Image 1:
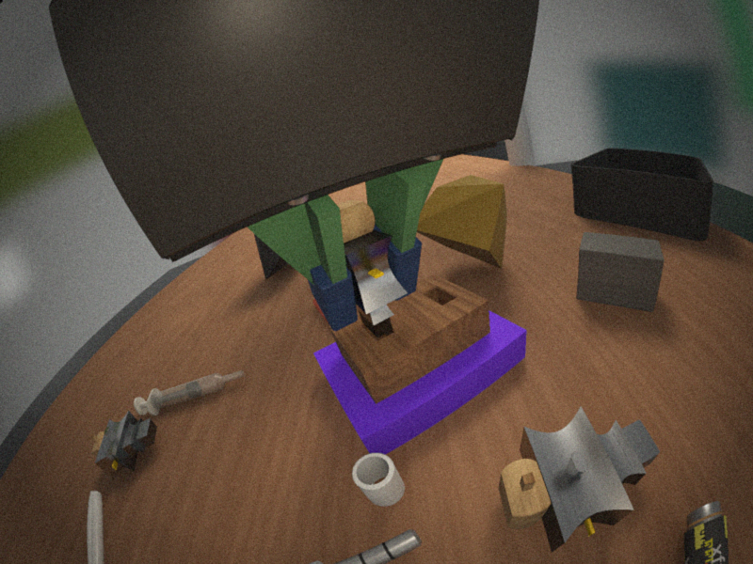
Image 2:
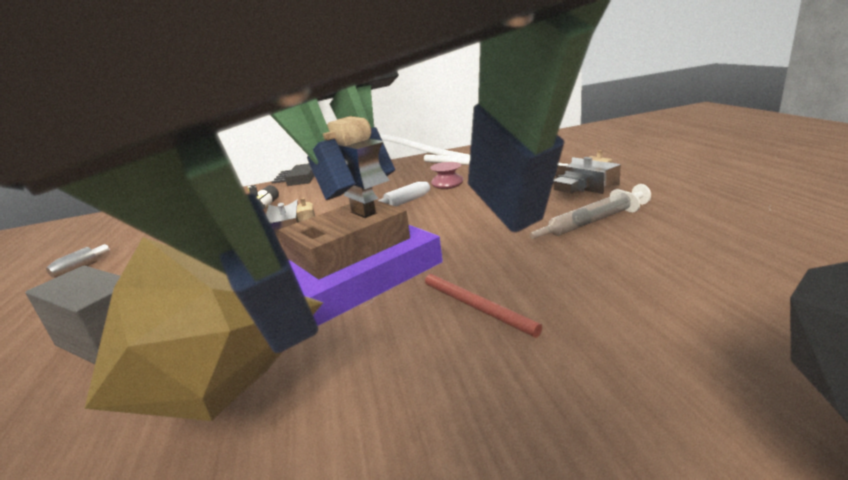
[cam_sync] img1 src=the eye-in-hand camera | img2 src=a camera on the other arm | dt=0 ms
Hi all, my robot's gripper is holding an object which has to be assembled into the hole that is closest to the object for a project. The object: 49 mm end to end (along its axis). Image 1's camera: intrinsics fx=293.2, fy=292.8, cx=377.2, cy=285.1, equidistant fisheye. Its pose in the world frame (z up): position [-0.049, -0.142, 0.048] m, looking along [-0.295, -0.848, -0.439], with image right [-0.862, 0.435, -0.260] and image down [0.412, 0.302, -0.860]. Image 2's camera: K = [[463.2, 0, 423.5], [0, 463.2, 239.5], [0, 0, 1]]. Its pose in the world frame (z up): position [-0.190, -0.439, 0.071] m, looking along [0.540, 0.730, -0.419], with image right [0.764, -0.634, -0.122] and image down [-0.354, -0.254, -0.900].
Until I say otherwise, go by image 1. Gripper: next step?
It's lined up and straight, so push it straight in.

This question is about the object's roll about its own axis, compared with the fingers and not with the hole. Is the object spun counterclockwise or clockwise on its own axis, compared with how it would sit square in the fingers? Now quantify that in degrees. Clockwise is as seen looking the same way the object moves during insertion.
0 degrees

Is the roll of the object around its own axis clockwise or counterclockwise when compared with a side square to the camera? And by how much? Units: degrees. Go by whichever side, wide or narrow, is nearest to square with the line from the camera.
16 degrees counterclockwise

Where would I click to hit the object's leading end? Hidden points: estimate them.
[377, 326]

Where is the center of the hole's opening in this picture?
[377, 327]

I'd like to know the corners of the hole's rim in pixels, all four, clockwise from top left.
[361, 324], [377, 316], [394, 331], [377, 340]

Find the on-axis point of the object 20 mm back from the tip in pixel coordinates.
[362, 282]

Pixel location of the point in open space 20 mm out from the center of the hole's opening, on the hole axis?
[362, 283]

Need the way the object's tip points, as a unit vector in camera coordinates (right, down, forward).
[0.26, 0.86, 0.43]

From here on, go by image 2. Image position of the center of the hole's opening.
[363, 212]

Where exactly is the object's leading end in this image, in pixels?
[363, 211]

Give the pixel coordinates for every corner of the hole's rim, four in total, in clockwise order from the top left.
[350, 212], [362, 207], [377, 213], [365, 217]

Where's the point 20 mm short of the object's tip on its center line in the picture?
[356, 176]

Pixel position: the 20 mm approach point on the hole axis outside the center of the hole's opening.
[357, 176]

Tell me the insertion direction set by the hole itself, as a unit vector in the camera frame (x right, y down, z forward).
[0.12, 0.90, 0.42]

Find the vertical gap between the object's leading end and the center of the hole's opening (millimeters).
0

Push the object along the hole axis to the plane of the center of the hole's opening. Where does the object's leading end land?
[363, 212]

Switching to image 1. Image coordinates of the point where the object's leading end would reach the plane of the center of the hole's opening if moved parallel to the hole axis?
[377, 327]

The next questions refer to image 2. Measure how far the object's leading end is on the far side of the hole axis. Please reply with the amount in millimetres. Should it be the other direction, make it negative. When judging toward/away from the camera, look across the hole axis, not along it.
0

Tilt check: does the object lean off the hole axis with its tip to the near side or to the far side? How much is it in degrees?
0 degrees
